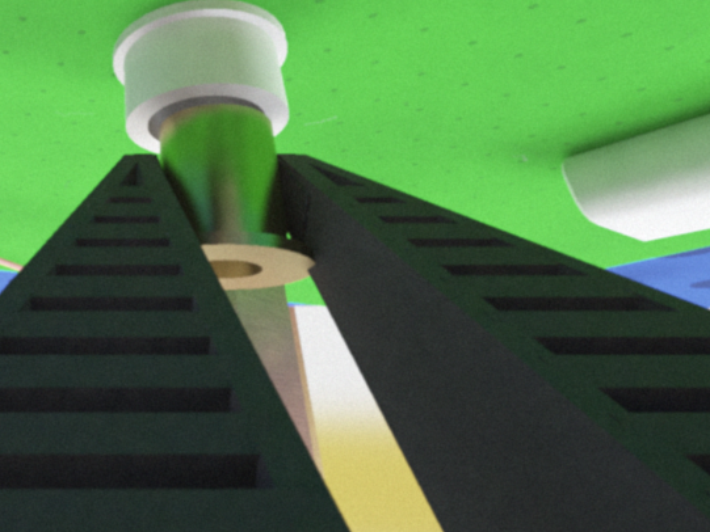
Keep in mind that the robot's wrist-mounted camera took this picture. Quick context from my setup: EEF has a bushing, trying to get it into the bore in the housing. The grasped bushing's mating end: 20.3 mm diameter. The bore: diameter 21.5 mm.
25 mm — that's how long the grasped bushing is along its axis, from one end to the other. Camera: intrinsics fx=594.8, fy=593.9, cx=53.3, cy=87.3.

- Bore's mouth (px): [205, 124]
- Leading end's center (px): [214, 130]
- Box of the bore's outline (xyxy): [147, 95, 265, 149]
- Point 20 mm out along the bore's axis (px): [217, 229]
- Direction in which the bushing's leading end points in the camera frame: [0.07, -0.85, 0.51]
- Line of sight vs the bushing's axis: 63°
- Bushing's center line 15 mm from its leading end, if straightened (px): [224, 208]
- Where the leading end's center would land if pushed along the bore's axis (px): [213, 123]

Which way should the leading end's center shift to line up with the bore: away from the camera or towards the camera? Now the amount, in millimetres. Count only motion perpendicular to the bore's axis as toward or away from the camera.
0 mm

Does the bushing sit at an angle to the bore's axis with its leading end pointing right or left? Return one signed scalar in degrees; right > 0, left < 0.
2

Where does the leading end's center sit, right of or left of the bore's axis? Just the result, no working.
Right

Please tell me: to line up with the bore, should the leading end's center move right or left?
Left
